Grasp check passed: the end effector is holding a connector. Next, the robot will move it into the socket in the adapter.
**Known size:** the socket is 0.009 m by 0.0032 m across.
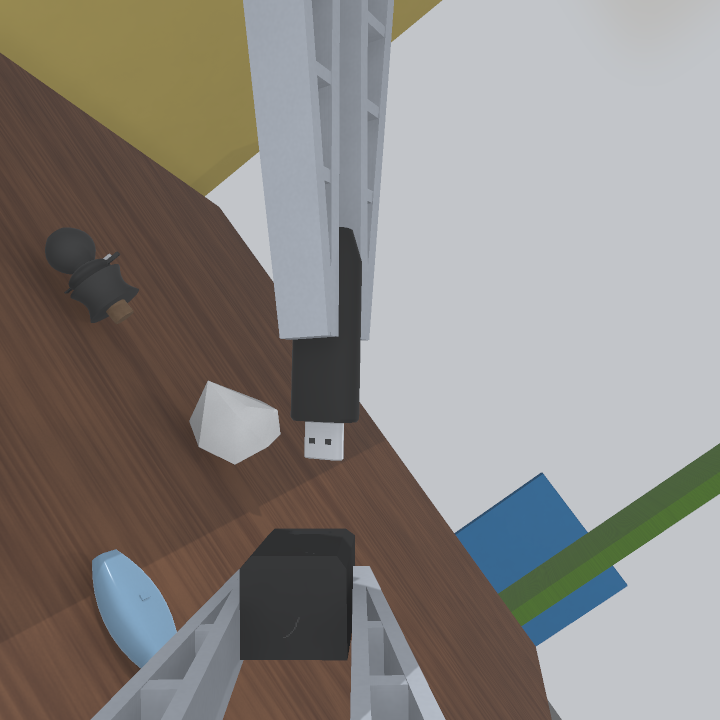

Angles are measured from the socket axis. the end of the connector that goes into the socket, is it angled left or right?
left
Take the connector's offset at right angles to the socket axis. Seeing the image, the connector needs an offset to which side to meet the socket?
The left
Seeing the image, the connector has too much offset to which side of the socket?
The right
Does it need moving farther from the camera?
Yes.
